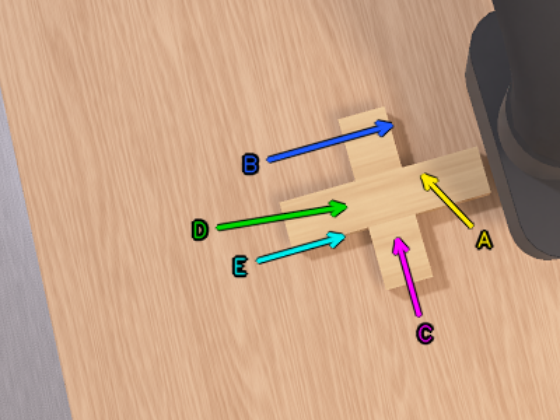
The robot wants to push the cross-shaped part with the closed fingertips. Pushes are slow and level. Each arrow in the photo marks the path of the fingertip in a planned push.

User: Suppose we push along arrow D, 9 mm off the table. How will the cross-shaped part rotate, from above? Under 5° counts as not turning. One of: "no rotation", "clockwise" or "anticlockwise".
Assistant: no rotation
